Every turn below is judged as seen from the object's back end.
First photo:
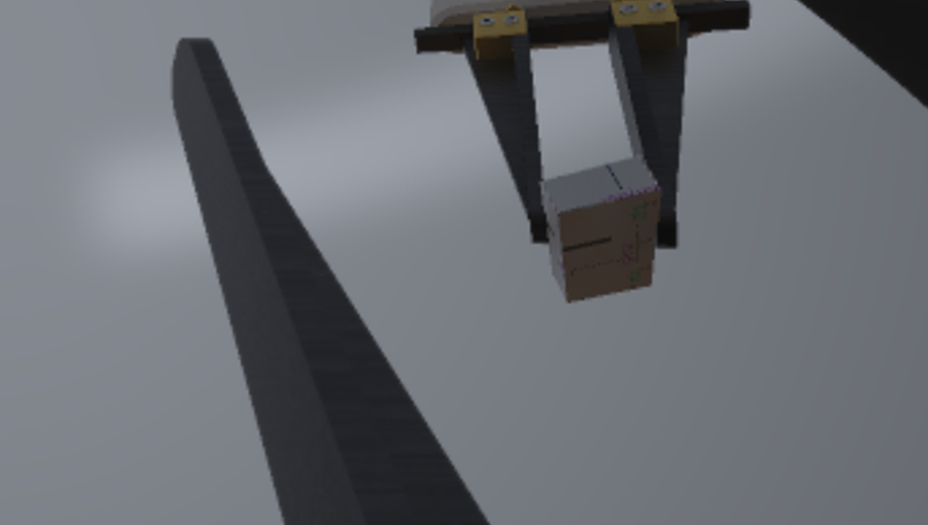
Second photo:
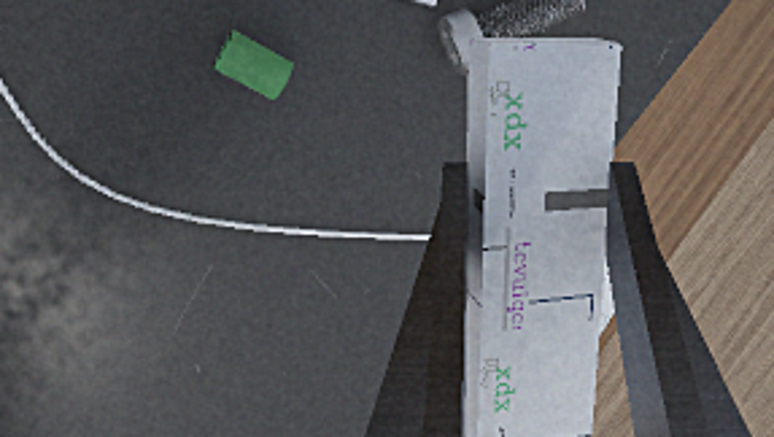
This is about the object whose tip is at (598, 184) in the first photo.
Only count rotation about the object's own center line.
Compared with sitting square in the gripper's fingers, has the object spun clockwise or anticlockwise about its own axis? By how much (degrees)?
18 degrees clockwise
